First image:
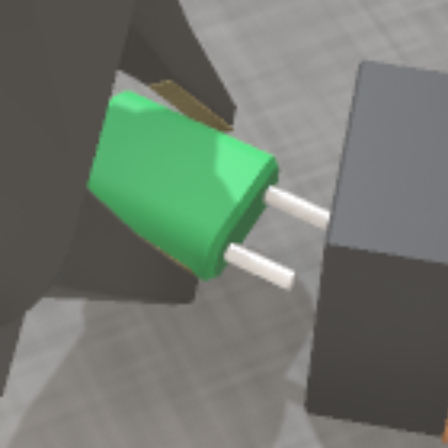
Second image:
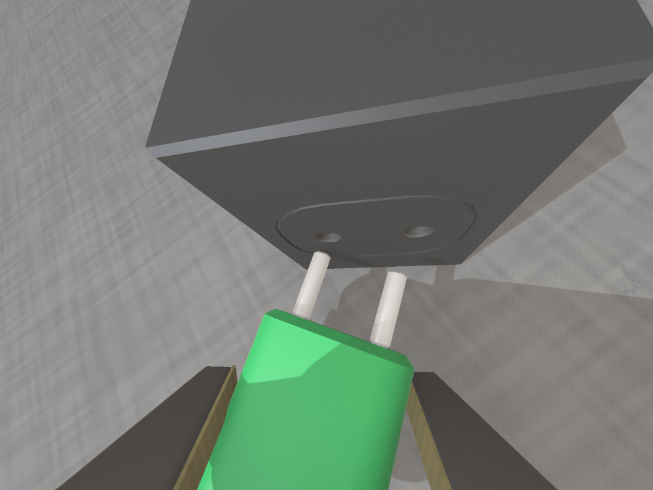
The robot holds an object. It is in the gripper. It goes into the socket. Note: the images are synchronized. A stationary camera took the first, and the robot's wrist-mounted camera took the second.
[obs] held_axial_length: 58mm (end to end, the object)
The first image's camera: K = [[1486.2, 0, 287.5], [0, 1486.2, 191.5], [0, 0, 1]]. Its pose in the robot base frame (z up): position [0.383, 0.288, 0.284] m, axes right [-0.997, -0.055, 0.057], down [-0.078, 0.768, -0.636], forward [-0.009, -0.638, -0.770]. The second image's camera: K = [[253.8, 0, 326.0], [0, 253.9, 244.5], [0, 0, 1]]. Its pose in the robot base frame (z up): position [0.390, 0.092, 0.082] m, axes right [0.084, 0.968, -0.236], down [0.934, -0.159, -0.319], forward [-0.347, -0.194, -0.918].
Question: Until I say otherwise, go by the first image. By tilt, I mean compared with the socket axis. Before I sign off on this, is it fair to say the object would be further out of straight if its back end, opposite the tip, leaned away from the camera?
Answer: Yes
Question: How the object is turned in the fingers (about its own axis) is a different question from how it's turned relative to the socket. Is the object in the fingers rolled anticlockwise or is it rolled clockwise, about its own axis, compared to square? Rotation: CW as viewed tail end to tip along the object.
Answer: anticlockwise
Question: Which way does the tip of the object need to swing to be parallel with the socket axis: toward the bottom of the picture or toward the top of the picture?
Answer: up
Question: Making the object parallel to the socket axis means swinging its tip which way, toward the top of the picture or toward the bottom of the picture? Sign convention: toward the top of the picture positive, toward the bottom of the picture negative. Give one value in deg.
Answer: 15
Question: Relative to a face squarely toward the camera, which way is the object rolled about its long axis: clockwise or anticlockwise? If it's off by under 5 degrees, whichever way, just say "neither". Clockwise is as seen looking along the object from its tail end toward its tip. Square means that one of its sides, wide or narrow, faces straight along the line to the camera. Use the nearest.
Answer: anticlockwise
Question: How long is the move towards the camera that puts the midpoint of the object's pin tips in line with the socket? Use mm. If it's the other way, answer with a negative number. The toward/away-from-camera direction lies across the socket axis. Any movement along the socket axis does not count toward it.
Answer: 9
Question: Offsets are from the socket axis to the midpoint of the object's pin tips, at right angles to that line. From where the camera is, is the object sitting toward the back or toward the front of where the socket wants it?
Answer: back
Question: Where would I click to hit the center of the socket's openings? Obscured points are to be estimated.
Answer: [330, 243]
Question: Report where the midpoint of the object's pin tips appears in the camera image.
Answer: [313, 251]
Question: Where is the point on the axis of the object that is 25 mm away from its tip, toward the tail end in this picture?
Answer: [214, 205]
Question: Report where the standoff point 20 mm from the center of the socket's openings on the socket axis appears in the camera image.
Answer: [239, 228]
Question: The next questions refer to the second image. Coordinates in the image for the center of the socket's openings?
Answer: [370, 235]
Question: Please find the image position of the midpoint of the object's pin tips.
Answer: [358, 263]
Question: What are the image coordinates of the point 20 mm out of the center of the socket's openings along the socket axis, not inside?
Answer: [374, 334]
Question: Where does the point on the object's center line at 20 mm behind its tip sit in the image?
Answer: [332, 346]
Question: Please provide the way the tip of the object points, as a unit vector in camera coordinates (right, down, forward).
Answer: [0.32, -0.90, 0.28]
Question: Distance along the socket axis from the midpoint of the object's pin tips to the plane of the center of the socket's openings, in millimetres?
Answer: 4 mm
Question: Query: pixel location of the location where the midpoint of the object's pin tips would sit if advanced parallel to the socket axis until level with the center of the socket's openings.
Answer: [358, 248]
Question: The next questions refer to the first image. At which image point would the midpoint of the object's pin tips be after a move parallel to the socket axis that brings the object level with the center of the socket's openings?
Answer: [329, 254]
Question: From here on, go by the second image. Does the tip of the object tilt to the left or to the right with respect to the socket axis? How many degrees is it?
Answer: right, 17 degrees
